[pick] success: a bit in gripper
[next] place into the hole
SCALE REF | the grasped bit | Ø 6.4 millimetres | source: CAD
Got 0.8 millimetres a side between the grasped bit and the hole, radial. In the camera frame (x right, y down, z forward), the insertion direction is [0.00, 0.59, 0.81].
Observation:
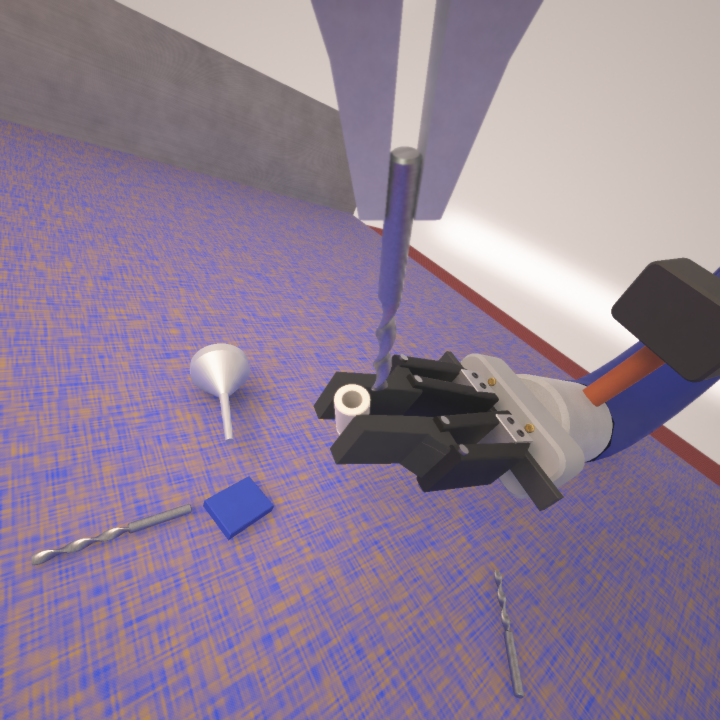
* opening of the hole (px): [352, 399]
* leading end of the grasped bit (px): [379, 387]
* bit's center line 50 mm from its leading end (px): [391, 281]
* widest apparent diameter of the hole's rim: 21 px
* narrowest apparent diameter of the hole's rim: 18 px
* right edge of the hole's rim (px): [362, 399]
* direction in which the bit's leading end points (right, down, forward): [0.00, 0.59, 0.81]
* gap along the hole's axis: 9 mm
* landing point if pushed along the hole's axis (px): [377, 400]
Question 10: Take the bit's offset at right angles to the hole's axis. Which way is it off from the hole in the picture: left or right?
Right
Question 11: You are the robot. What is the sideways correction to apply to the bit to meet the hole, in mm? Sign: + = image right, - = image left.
-10 mm
